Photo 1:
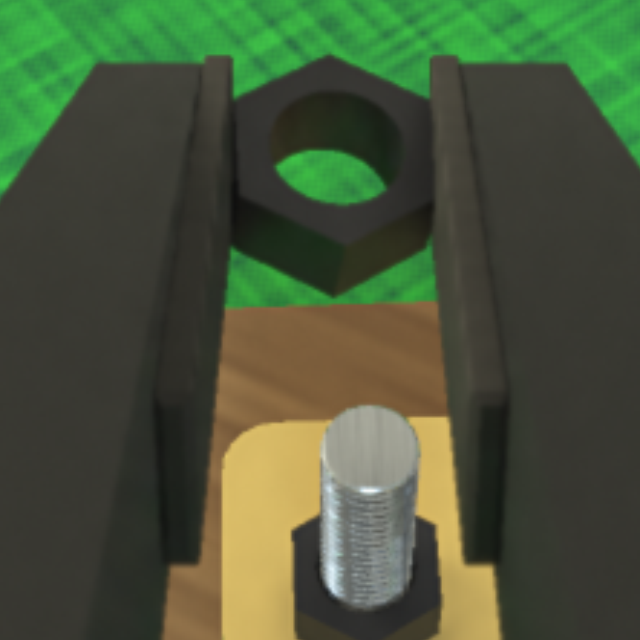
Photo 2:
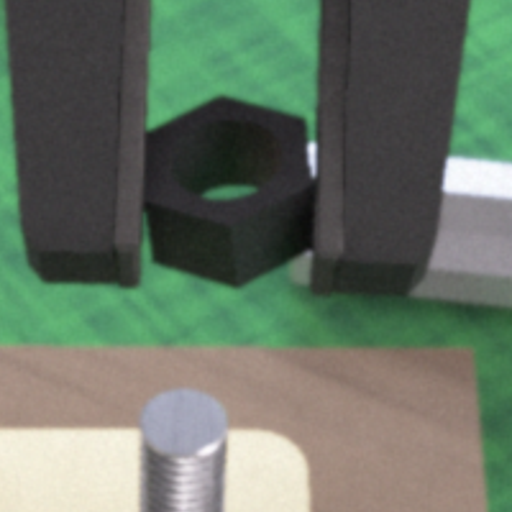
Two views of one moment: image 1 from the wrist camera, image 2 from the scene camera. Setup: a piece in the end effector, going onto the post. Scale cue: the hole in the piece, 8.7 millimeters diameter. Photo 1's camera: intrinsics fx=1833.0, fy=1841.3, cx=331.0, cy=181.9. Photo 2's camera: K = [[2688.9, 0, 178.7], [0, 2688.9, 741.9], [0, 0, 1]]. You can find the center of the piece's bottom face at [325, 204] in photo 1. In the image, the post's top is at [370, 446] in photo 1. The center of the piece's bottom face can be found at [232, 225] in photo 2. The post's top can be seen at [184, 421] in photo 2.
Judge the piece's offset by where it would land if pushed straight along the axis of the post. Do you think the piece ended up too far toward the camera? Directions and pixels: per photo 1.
No
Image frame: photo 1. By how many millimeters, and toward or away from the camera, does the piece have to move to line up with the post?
3.1 mm toward the camera.
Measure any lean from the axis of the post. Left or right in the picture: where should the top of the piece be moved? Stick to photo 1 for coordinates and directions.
Left
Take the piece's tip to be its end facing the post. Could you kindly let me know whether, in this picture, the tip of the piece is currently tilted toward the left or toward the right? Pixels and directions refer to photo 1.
The tip is tilted toward the left.
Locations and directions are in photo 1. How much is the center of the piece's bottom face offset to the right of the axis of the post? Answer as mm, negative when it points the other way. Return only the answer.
-3.5
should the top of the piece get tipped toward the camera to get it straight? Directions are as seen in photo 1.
no
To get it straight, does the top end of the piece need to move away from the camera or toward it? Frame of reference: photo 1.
Away
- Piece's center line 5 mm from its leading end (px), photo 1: [334, 161]
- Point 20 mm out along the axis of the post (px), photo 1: [375, 306]
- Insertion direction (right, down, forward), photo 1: [0.00, 0.60, 0.80]
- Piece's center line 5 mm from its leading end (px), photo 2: [227, 176]
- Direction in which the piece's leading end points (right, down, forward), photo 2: [0.09, 0.59, 0.80]
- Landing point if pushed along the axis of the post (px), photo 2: [222, 451]
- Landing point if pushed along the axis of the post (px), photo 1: [326, 411]
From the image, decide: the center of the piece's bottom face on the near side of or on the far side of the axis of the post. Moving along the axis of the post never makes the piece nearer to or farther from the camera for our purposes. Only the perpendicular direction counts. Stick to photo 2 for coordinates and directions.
Near side
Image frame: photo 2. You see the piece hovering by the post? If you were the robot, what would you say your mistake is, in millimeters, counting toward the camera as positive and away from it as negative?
+3.2 mm
